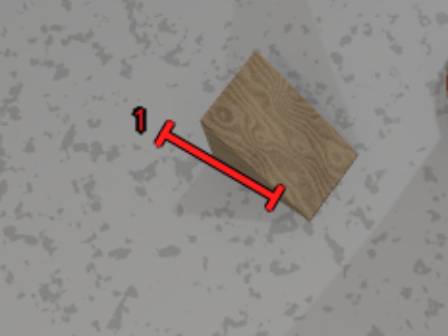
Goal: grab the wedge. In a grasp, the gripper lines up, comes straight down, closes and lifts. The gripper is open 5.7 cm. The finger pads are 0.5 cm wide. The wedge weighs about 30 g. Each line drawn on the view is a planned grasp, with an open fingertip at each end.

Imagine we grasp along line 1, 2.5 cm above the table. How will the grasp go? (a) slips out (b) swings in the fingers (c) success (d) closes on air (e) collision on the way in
d
